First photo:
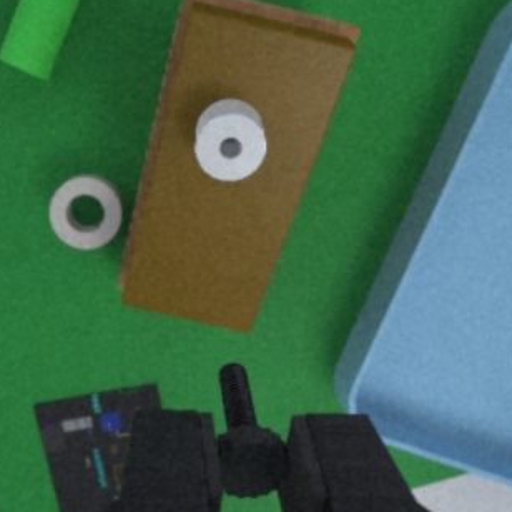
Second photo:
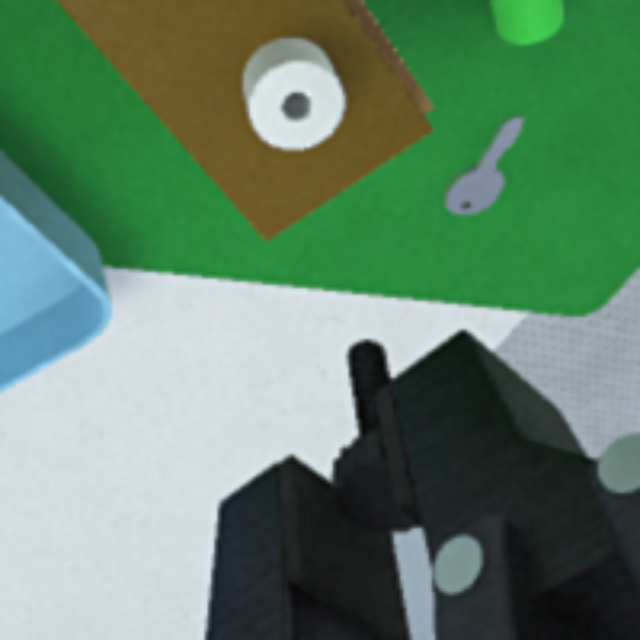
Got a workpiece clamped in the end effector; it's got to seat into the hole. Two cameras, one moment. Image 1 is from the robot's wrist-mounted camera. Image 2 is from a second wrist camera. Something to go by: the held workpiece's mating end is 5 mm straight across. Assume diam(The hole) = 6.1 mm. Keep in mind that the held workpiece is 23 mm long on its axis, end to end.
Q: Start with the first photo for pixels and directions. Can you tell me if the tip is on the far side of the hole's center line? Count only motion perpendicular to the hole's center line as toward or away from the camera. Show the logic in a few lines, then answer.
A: The first photo: tip at [232, 372], hole at [230, 148]
The second photo: tip at [365, 354], hole at [296, 106]
Let g be the gap along the axis, d the offset away from the first photo's camera, and s the offset to the right in the first photo
s ≈ -2.6 mm
In the first photo it looks 38.5 mm out along the axis: 0.35 g + 0.94 d + 0.02 s = 38.5
In the second photo it looks 31.3 mm out along the axis: 0.42 g - 0.74 d + 0.53 s = 31.3
Solving: g = 90.6 mm, d = 7.3 mm
Answer: Yes
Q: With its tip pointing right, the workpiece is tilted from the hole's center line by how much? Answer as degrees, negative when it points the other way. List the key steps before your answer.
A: Tip at [232, 372]
20 mm back along its center line: [248, 459]
If it were straight, that would be at [236, 456]
The difference has a component of 11.7 px right
At about 6.69 px/mm, that's 11.7 / 6.69 = 1.7 mm
Its rear end leans asin(1.7 / 20) = 5° that way, so its tip points left
Answer: -5
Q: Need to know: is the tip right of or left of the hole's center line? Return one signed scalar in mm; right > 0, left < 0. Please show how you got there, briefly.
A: Tip at [232, 372], hole at [230, 148]
Gap along the axis ≈ 90.0 mm
Pushed straight in, it lands at [222, 173]
Its miss has a component of 9.2 px left
Scale that way ≈ 3.56 px/mm
Offset = 9.2 / 3.56 = 2.6 mm
Answer: -2.6
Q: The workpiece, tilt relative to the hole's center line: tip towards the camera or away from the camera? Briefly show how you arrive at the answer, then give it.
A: Tip at [232, 372]
20 mm back along its center line: [248, 459]
If it were straight, that would be at [236, 456]
The difference has a component of 3.3 px away from the camera
At about 4.77 px/mm, that's 3.3 / 4.77 = 0.7 mm
Its rear end leans asin(0.7 / 20) = 2° that way, so its tip points towards the camera
Answer: Towards
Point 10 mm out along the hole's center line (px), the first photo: [231, 162]
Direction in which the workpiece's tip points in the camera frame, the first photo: [0.00, -0.55, 0.84]
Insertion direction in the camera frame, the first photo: [0.09, -0.53, 0.85]
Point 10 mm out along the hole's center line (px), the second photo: [304, 127]
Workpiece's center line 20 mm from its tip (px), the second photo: [388, 478]
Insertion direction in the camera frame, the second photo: [-0.08, -0.50, 0.86]
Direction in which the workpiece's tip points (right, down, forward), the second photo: [0.00, -0.55, 0.84]
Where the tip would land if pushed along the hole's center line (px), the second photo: [275, 79]
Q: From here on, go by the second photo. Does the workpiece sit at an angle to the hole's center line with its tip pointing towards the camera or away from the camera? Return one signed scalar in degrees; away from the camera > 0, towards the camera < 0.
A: -1
